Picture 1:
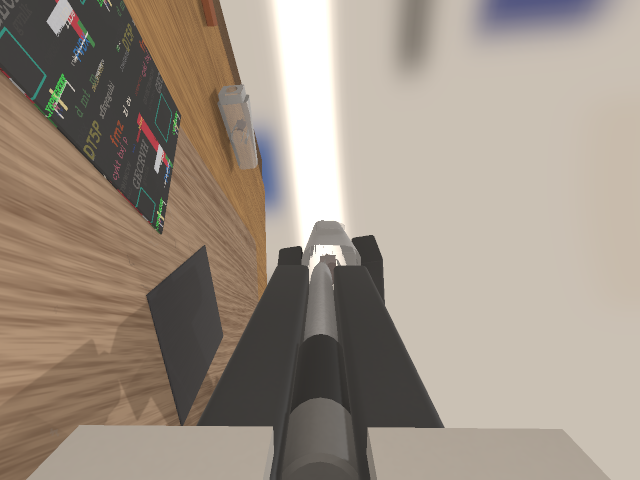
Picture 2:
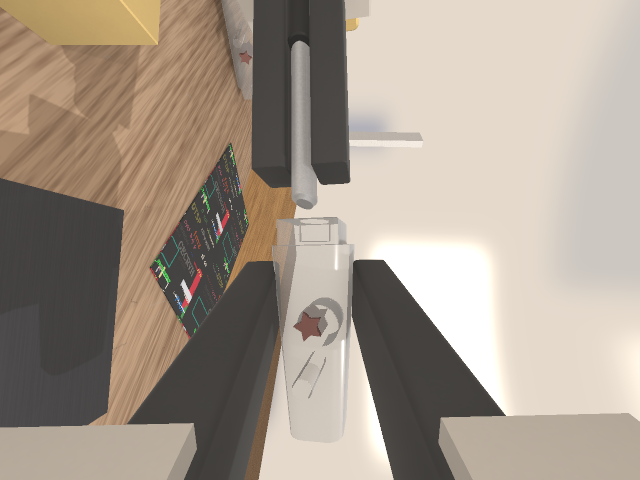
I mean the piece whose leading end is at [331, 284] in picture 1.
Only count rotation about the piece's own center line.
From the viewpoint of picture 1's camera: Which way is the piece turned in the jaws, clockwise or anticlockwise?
Clockwise
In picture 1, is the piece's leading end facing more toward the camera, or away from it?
Toward
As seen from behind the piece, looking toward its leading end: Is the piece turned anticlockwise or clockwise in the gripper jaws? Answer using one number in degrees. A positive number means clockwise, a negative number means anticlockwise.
-11
